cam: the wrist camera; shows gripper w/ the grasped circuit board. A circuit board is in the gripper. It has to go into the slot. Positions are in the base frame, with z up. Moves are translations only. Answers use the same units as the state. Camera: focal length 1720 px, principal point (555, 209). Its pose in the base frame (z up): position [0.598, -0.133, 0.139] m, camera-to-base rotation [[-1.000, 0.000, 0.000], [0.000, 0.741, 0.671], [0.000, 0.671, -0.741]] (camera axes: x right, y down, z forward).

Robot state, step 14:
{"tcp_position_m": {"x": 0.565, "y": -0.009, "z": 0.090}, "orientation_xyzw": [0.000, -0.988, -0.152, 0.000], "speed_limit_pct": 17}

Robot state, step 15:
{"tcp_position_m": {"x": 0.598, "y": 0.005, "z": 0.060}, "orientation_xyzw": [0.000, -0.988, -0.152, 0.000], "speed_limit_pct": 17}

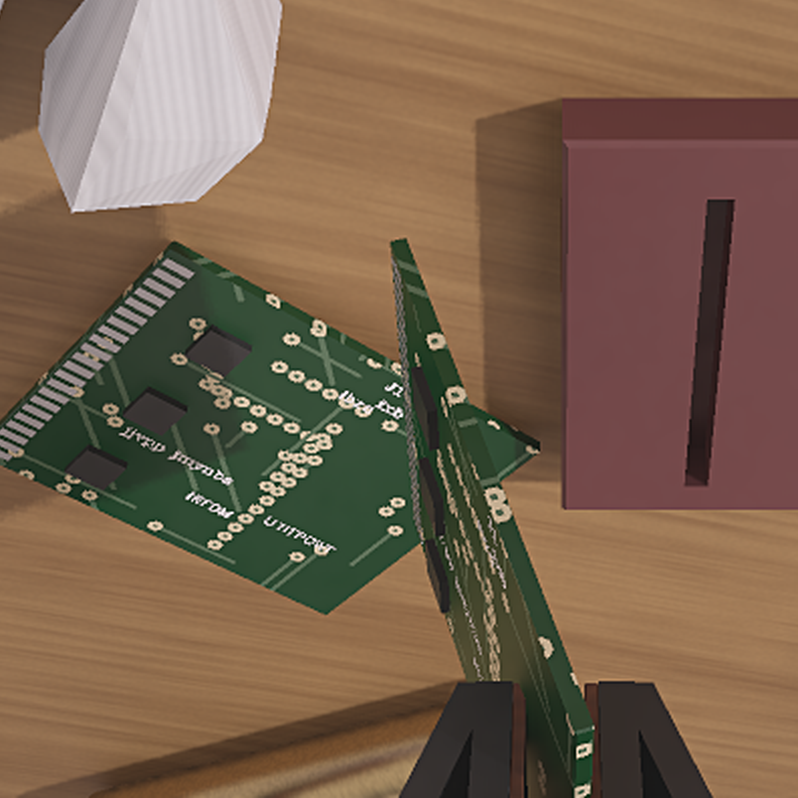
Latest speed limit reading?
17%
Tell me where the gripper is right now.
{"x": 0.598, "y": 0.005, "z": 0.060}
